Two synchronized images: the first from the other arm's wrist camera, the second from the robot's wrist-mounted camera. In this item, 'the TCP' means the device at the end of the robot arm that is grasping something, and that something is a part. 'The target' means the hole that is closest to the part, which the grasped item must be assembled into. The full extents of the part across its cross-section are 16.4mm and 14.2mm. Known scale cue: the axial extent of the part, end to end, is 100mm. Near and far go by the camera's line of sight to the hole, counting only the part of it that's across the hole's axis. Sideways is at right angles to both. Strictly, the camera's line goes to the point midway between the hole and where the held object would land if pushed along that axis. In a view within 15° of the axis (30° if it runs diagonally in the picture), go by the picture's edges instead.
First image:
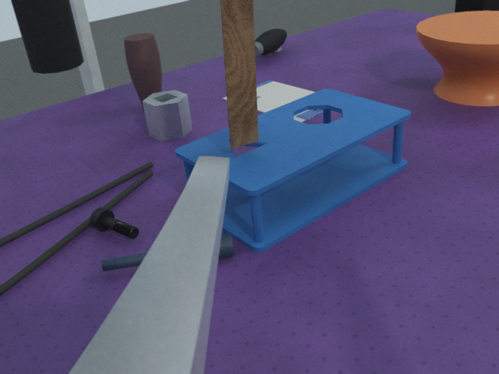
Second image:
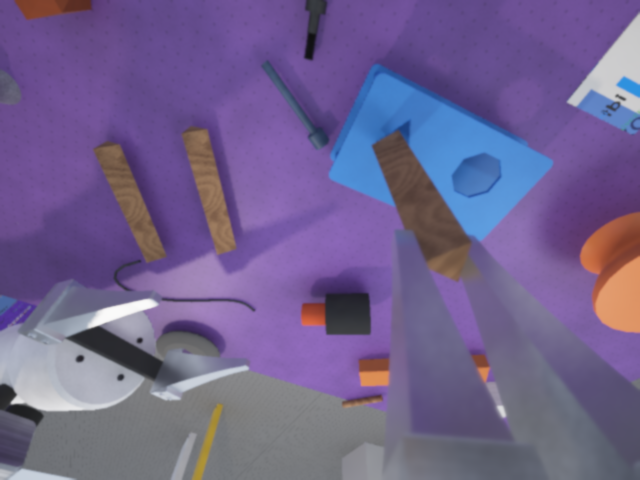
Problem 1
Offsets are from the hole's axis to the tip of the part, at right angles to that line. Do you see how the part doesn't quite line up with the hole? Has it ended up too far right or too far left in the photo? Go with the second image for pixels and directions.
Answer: It's ended up too far left.
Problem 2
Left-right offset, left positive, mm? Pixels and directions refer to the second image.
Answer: 6.3 mm
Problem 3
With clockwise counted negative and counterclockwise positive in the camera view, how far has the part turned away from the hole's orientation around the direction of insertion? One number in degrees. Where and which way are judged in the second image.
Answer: -6°
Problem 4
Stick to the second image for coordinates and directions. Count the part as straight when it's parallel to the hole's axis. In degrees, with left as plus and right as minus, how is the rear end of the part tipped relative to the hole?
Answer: -3°
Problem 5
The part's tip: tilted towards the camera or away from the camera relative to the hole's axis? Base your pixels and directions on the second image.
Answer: Towards
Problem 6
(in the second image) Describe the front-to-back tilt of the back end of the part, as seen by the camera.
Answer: Leaning away from the camera
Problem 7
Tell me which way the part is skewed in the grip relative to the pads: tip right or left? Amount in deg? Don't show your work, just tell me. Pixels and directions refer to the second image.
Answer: 4 deg left
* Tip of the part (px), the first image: (239, 142)
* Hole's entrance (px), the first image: (244, 146)
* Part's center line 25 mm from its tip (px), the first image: (236, 93)
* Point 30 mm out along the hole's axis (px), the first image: (238, 90)
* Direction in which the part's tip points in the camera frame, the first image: [0.04, 0.89, 0.45]
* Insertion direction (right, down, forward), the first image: [0.09, 0.86, 0.50]
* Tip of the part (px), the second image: (388, 144)
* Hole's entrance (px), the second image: (398, 139)
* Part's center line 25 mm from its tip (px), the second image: (397, 162)
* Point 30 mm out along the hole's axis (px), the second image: (407, 159)
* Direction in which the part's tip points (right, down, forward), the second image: [-0.01, -0.61, 0.80]
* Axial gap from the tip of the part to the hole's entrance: 0.0054 m
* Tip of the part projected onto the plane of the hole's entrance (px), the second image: (386, 141)
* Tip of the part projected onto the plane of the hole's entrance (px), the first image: (240, 152)
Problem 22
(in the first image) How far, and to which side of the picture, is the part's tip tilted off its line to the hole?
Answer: 3° to the left
